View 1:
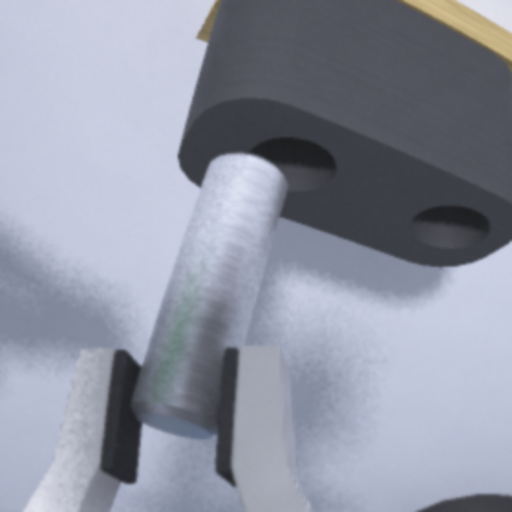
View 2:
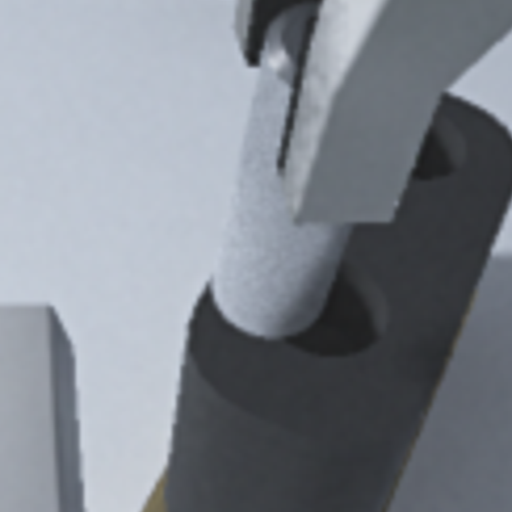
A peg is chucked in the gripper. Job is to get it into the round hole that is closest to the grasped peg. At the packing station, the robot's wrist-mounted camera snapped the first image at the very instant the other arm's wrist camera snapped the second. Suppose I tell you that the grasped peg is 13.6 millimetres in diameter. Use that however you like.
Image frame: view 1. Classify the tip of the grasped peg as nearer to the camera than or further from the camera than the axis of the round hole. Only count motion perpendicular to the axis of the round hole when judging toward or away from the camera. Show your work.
View 1: tip at (249, 173), round hole at (291, 165)
View 2: tip at (267, 293), round hole at (325, 305)
Let g be the gap along the axis, d the offset away from view 1's camera, and s the offset to the right in view 1
s ≈ -7.0 mm
In view 1 it looks 2.2 mm out along the axis: 0.8 g + 0.6 d + 0.02 s = 2.2
In view 2 it looks -7.0 mm across the axis (right is positive): 0.98 d - 0.19 s = -7.0
Solving: g = 9.3 mm, d = -8.5 mm
Answer: Nearer

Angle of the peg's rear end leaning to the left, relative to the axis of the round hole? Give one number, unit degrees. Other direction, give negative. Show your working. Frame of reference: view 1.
Tip at (249, 173)
30 mm back along its center line: (198, 338)
If it were straight, that would be at (223, 341)
The difference has a component of 26.0 px to the left
At about 6.76 px/mm, that's 26.0 / 6.76 = 3.8 mm
Its rear end leans asin(3.8 / 30) = 7° that way, so its tip points to the right
Answer: +7
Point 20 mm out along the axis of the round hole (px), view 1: (278, 260)
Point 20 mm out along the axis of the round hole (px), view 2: (355, 199)
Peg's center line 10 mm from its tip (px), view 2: (281, 246)
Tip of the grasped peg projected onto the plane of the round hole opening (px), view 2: (257, 339)
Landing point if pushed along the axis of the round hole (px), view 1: (257, 131)
